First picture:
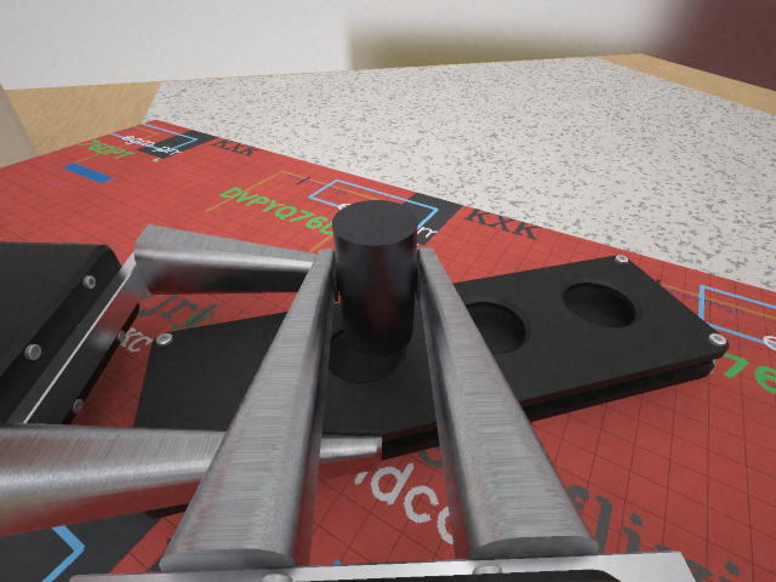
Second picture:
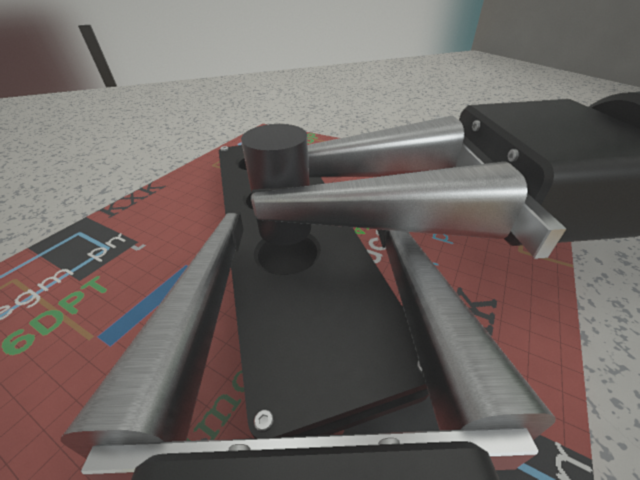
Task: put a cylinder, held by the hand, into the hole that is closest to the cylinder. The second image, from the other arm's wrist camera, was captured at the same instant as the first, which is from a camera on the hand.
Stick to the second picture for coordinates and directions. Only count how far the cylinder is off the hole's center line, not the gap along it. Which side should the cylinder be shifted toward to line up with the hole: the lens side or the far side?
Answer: the lens side
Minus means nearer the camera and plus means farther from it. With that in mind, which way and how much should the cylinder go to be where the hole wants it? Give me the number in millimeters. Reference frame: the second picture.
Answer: -7 mm
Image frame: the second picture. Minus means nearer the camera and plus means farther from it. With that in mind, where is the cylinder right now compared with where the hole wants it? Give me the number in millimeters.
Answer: +7 mm
